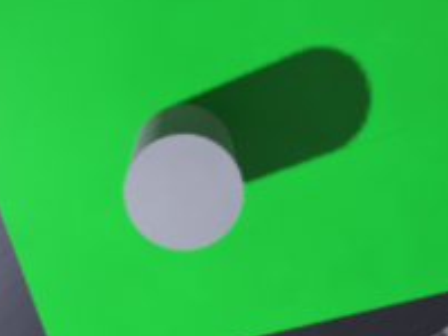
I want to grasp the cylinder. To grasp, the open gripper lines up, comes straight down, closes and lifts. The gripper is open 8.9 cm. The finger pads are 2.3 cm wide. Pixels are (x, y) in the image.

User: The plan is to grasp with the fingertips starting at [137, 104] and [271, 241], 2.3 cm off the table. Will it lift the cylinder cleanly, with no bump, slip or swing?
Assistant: Yes
